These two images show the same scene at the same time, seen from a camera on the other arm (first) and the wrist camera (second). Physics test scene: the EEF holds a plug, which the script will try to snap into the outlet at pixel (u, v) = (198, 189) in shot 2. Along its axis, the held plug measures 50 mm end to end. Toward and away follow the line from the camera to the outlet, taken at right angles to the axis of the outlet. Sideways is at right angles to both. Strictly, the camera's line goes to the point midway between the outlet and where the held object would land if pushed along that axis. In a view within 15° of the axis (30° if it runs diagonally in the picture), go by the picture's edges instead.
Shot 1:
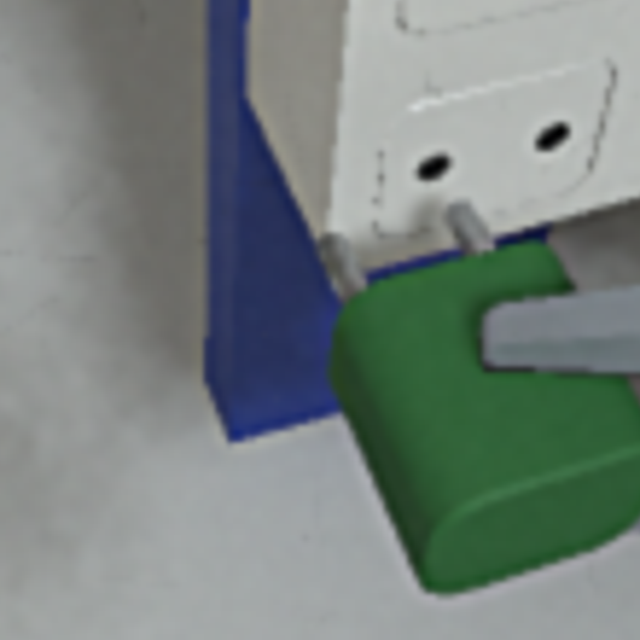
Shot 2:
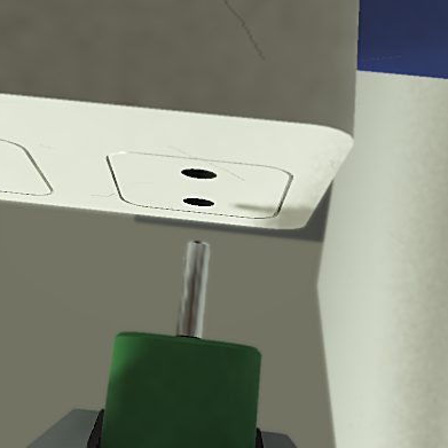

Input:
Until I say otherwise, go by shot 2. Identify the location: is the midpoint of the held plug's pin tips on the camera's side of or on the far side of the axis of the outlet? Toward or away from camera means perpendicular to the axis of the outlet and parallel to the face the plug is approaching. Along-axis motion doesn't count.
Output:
far side
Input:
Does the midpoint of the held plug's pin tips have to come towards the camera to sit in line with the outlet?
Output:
yes
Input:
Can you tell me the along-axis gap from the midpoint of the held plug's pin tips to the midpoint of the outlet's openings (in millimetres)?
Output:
7.3 mm
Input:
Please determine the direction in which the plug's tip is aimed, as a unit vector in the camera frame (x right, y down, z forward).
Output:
[0.11, -0.93, 0.35]
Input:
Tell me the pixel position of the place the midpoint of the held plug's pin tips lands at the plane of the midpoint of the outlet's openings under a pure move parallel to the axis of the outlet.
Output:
(201, 213)
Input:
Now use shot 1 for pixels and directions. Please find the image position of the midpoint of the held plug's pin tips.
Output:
(394, 223)
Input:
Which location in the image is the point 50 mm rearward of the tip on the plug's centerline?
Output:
(546, 525)
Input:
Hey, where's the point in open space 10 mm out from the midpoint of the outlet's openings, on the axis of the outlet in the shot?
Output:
(524, 203)
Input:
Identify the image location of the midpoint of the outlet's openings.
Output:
(494, 152)
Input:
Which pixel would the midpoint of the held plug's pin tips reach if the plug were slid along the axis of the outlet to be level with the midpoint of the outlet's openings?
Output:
(374, 185)
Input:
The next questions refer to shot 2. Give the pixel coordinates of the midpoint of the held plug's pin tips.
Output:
(197, 252)
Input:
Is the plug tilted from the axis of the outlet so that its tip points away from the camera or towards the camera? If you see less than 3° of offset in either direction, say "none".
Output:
none
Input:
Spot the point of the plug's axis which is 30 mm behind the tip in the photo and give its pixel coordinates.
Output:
(179, 425)
